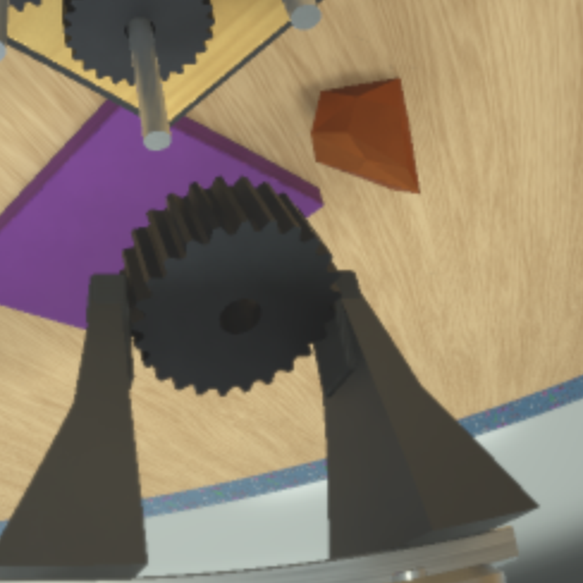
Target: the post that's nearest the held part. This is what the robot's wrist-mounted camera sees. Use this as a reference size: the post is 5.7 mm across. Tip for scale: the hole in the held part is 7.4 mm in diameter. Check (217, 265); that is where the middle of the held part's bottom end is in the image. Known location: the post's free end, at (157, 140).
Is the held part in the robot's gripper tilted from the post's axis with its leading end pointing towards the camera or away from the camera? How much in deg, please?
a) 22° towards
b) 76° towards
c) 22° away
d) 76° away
c
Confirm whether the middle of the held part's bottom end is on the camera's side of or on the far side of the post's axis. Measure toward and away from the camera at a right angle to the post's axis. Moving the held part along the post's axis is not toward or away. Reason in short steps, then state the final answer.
Leading end at (217, 265), post at (157, 140)
Gap along the axis ≈ 27.3 mm
Pushed straight on, it lands at (197, 154)
Its miss has a component of 19.9 px away from the camera
Scale that way ≈ 3.29 px/mm
Offset = 19.9 / 3.29 = 6.0 mm
Answer: far side
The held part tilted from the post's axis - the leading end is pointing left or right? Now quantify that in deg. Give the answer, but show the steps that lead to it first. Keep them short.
Leading end at (217, 265)
10 mm back along its center line: (231, 297)
If it were straight, that would be at (224, 313)
The difference has a component of 8.5 px right
At about 5.72 px/mm, that's 8.5 / 5.72 = 1.5 mm
Its tail end leans asin(1.5 / 10) = 9° that way, so its leading end points left
Answer: 9° left
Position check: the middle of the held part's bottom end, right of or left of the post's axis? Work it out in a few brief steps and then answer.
Leading end at (217, 265), post at (157, 140)
Gap along the axis ≈ 27.3 mm
Pushed straight on, it lands at (197, 154)
Its miss has a component of 36.9 px right
Scale that way ≈ 4.88 px/mm
Offset = 36.9 / 4.88 = 7.6 mm
Answer: right
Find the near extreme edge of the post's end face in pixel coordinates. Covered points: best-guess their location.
(155, 131)
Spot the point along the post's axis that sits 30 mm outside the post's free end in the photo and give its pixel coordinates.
(174, 266)
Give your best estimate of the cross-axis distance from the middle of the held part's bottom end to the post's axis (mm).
9.7
